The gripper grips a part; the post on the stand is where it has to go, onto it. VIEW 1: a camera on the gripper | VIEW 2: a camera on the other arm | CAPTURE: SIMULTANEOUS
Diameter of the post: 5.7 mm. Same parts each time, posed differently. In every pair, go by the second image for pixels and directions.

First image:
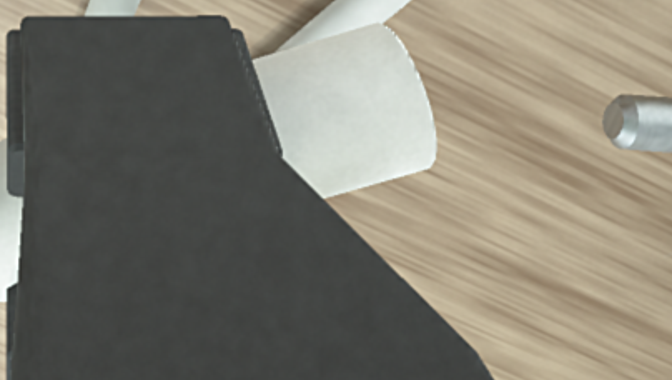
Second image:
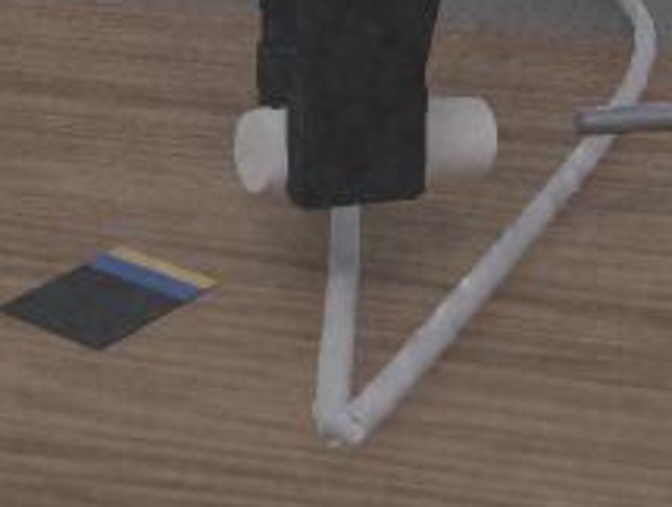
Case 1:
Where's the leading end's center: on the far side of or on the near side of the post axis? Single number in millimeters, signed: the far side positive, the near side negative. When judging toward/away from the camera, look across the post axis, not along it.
1
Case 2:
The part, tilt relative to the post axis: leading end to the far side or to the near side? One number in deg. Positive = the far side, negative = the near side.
22
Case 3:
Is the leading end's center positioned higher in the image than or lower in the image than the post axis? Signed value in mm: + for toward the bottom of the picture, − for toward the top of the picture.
2
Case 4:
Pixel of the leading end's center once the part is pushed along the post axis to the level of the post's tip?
(575, 131)

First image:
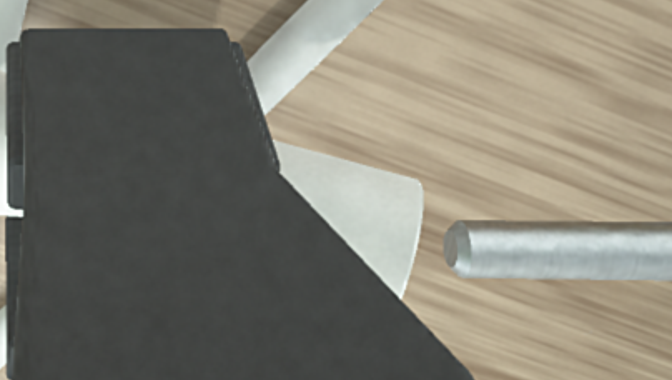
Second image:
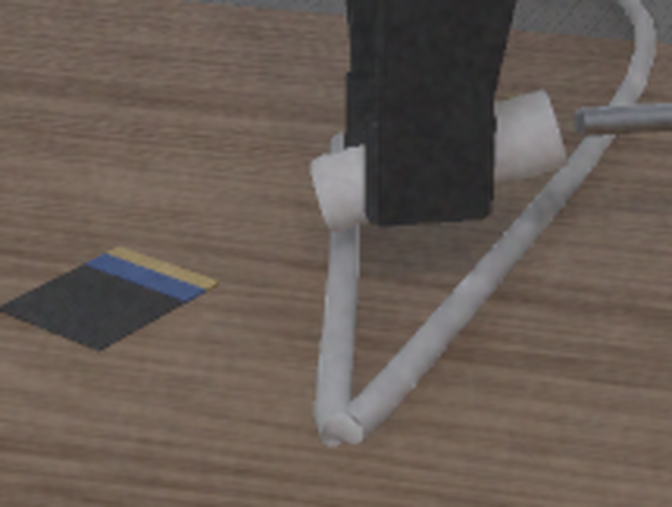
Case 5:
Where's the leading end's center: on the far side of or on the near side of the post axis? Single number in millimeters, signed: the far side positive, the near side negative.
-1
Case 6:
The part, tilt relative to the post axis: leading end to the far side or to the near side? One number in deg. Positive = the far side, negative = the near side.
-13
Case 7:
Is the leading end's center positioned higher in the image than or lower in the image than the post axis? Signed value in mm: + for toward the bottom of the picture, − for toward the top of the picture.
1
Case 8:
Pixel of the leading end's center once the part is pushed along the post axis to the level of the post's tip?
(578, 126)

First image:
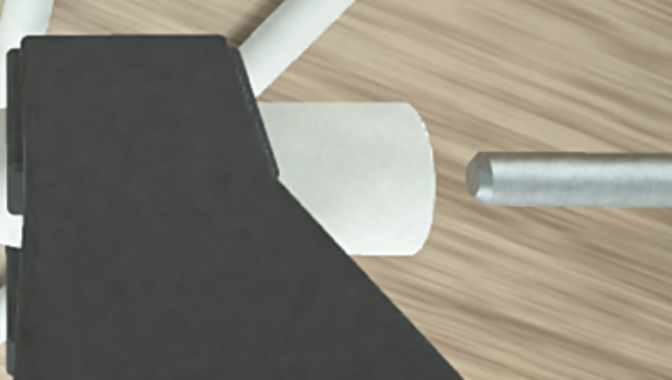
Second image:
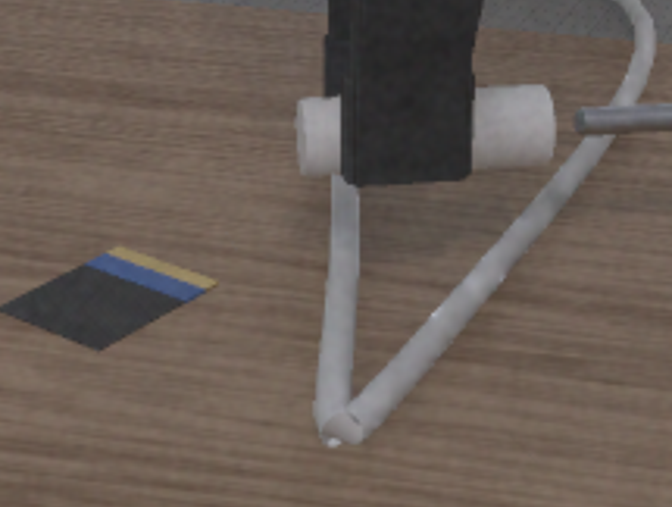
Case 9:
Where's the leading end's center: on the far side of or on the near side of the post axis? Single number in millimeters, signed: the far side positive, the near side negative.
0
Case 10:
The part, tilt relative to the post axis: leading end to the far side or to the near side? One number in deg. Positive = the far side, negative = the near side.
0
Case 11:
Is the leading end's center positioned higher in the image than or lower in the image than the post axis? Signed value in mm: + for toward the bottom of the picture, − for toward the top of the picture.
0
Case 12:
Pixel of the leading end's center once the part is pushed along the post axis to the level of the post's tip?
(576, 122)

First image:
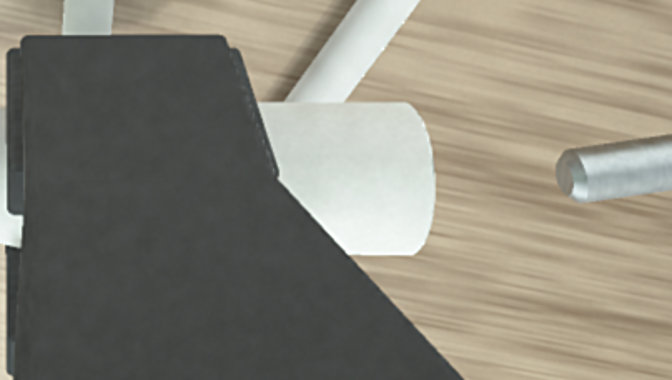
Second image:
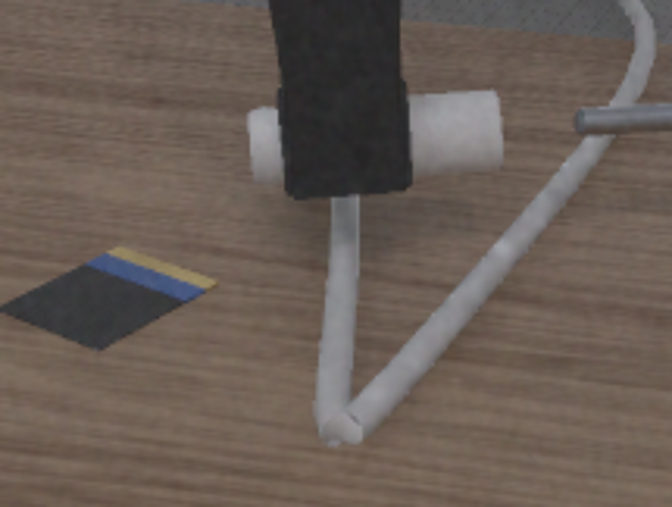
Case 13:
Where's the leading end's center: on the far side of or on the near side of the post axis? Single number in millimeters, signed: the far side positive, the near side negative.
2
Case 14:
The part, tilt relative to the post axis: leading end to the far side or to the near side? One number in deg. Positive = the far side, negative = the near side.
-9
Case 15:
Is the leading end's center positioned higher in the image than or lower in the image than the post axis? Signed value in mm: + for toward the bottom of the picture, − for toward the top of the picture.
1
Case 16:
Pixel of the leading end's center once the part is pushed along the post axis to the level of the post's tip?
(573, 125)

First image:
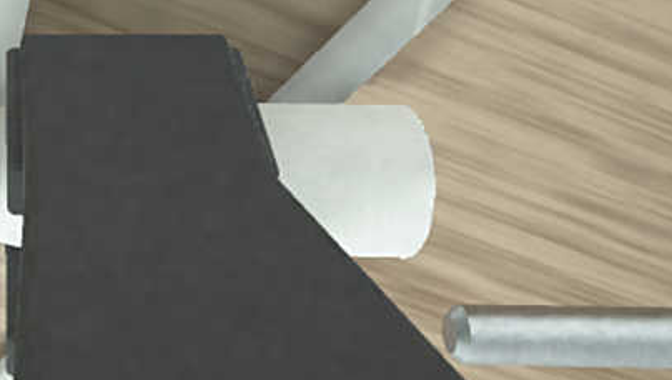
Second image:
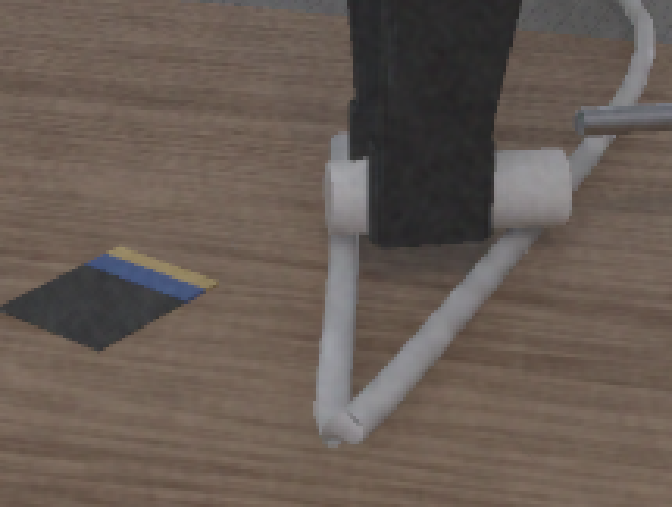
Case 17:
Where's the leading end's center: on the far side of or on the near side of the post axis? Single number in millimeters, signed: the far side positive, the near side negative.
12
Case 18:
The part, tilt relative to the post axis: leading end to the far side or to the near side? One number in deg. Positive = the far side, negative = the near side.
-1
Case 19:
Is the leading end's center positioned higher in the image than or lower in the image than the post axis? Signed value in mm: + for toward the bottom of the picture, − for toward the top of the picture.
13
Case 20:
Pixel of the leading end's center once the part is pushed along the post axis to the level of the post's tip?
(563, 187)

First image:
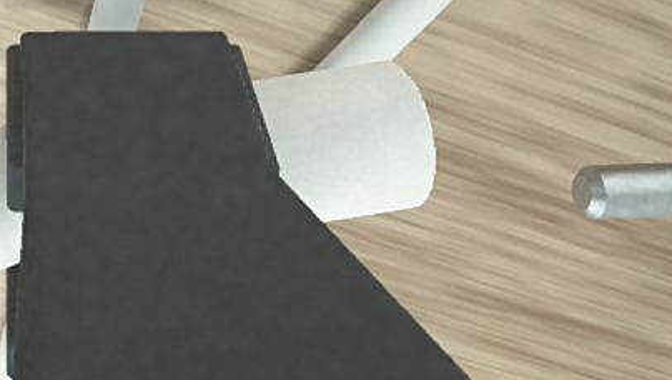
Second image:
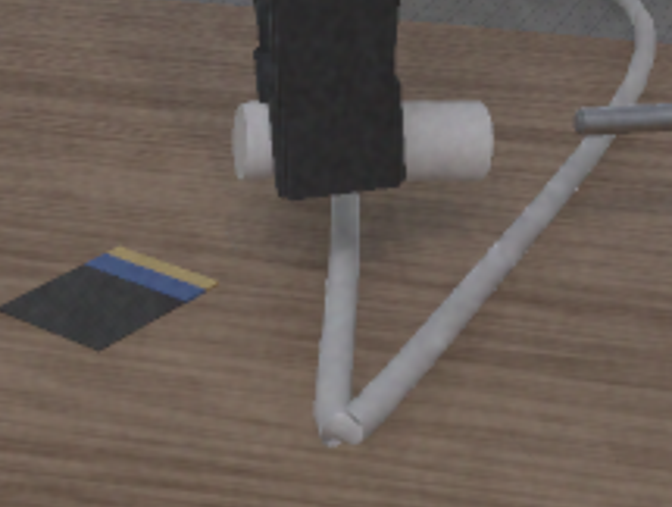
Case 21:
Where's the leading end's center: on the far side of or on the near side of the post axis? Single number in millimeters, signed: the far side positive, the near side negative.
7
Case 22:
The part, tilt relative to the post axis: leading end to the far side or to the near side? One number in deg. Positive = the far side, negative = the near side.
6
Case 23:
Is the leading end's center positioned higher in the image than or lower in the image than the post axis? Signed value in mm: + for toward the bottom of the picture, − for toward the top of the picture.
3
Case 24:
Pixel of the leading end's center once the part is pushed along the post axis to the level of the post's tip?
(567, 136)
